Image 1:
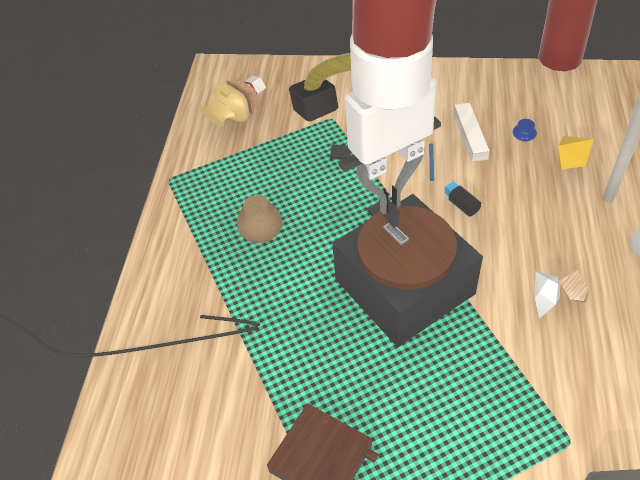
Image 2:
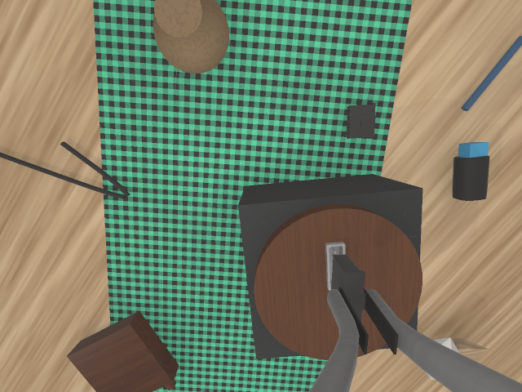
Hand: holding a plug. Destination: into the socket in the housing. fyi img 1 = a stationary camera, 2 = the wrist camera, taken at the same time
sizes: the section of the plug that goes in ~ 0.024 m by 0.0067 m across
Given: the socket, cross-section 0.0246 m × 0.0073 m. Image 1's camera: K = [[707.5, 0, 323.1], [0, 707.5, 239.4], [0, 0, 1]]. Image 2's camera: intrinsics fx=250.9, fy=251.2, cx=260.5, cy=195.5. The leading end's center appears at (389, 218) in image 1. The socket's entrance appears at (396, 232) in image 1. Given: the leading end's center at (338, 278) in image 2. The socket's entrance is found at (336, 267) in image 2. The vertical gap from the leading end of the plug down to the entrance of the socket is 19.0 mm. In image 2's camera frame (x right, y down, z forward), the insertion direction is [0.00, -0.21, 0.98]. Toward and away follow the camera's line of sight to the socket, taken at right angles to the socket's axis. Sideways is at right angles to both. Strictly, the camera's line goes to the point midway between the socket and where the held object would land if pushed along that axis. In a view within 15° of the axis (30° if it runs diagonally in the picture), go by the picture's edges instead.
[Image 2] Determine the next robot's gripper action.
Roll the plug 5° anticlockwise, as seen from its back end. Move the plug 1.8 mm to the right and 6.5 mm away from the viewer. Then guide it straight in.
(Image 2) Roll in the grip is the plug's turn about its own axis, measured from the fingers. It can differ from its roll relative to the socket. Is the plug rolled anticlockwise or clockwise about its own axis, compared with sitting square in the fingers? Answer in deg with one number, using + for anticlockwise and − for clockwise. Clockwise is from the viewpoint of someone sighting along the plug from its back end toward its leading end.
0
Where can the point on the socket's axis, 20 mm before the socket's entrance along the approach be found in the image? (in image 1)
(396, 219)
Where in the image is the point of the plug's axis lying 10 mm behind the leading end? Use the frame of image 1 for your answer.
(389, 212)
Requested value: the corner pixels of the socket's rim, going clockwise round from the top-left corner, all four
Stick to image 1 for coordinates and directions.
(385, 226), (391, 222), (407, 238), (401, 241)
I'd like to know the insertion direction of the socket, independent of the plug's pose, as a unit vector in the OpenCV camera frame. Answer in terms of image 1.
[0.06, 0.62, 0.78]
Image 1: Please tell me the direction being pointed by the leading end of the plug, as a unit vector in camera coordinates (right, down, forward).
[0.06, 0.63, 0.77]
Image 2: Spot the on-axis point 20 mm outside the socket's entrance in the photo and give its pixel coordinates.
(349, 288)
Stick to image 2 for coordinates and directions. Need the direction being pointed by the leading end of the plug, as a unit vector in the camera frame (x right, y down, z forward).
[-0.01, -0.20, 0.98]
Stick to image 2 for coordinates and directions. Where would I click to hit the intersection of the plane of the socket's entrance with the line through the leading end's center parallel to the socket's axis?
(328, 259)
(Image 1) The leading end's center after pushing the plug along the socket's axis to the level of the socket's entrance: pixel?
(389, 231)
